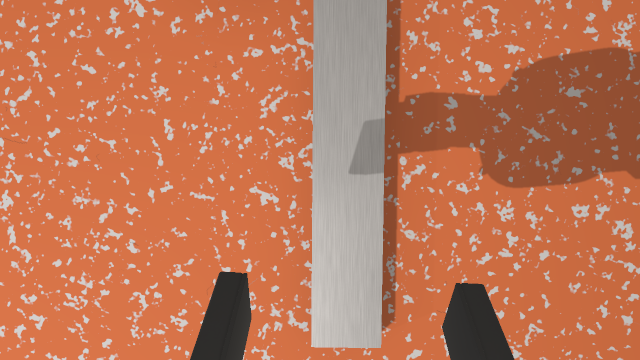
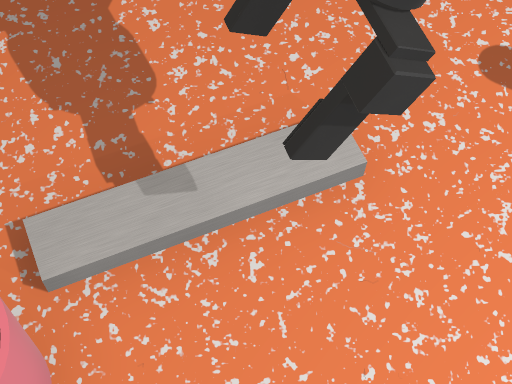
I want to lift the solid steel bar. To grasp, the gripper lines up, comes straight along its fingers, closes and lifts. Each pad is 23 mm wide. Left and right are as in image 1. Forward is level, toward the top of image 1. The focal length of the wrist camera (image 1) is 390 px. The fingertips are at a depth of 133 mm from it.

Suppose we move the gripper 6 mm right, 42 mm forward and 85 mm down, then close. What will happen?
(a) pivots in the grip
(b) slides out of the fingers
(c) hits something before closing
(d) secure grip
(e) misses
d

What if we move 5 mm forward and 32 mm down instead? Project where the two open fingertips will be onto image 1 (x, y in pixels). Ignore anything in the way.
[264, 259] and [424, 266]

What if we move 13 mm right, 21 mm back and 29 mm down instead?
[294, 321] and [457, 329]
